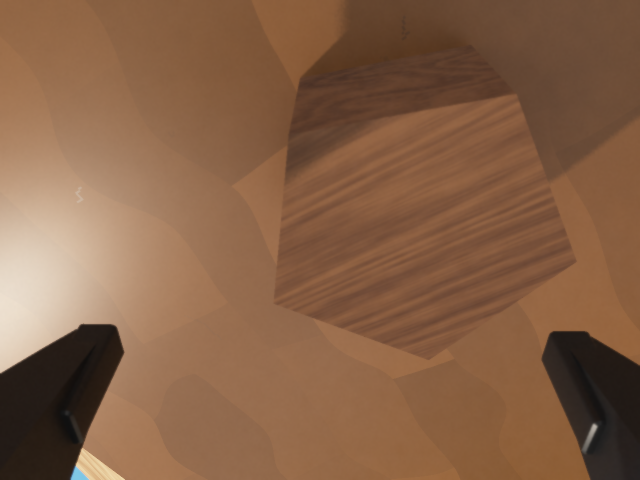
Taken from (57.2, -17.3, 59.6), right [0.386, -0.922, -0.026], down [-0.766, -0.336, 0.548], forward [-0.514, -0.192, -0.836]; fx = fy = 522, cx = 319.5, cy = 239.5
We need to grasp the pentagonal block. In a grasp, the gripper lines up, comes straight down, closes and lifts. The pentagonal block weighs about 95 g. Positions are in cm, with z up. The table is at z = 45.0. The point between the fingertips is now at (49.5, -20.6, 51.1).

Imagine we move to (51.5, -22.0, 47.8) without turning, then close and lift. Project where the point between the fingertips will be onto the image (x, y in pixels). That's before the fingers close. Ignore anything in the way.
(409, 221)

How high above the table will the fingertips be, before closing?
2.8 cm

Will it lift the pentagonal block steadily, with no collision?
Yes
